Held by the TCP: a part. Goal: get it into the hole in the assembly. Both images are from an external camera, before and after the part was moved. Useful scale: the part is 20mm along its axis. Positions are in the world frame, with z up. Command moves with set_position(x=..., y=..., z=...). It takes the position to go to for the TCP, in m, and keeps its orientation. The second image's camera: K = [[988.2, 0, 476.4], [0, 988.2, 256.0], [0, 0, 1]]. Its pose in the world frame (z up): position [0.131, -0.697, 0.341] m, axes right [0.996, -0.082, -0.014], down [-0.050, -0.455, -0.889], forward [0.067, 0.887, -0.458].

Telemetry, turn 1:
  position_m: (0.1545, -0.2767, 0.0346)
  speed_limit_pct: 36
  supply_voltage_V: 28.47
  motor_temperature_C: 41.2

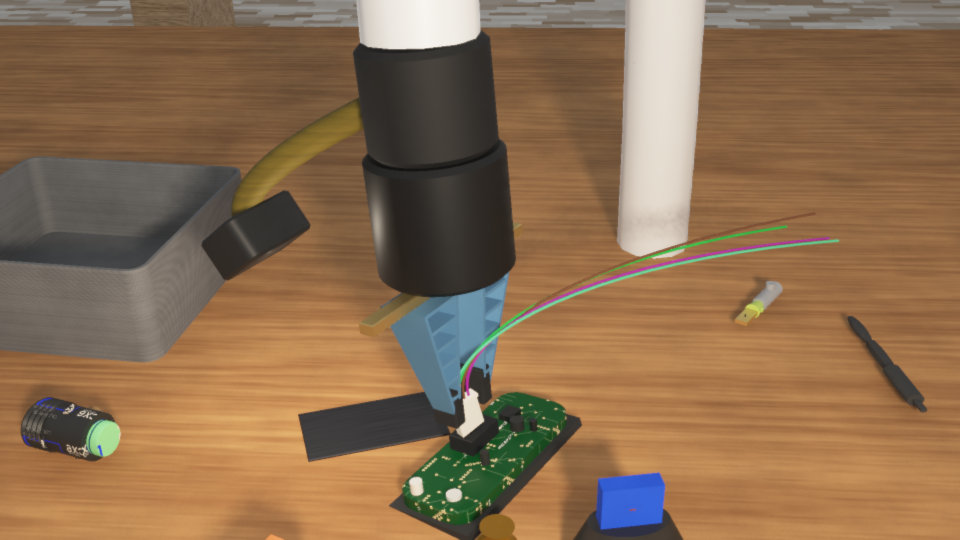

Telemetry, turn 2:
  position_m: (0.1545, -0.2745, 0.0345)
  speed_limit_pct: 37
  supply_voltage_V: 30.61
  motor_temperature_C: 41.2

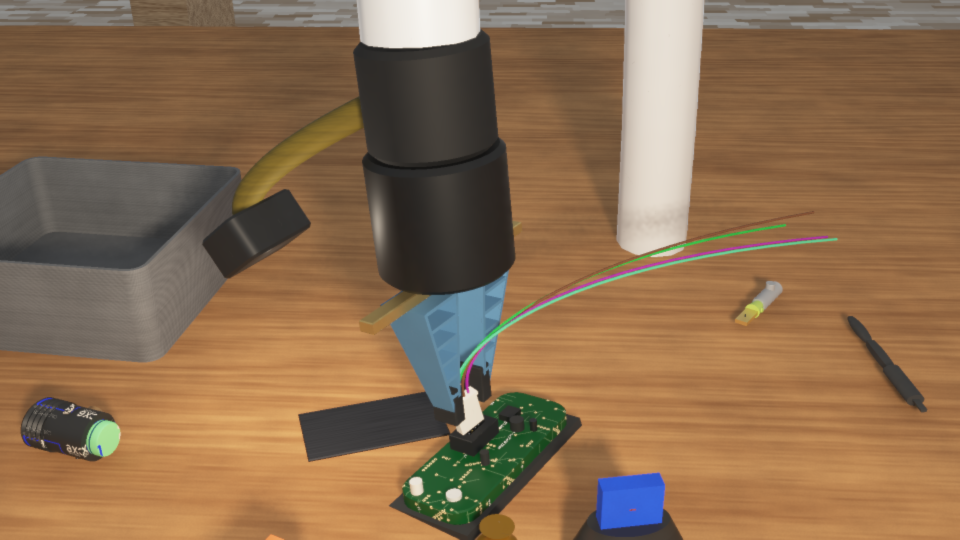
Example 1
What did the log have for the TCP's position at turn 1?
(0.1545, -0.2767, 0.0346)
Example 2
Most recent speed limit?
37%
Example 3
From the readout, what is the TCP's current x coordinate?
0.1545
